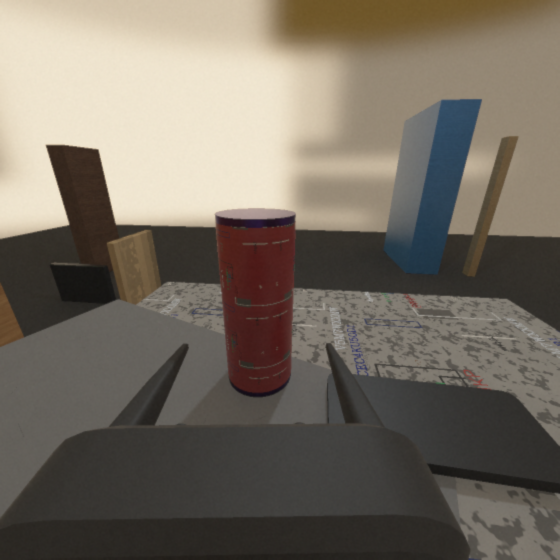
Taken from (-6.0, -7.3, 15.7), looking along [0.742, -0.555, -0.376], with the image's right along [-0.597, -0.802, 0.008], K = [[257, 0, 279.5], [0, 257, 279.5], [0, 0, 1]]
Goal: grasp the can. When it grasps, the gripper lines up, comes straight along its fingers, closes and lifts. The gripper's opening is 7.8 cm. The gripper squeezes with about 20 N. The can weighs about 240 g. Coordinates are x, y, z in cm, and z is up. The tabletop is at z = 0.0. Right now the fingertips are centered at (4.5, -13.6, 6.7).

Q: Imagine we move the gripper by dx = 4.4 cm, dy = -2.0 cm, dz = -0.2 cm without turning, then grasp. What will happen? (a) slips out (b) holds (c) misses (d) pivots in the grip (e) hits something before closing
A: b

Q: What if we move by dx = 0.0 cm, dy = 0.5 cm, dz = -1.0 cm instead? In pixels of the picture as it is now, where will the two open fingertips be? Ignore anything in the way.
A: (182, 363) and (318, 362)
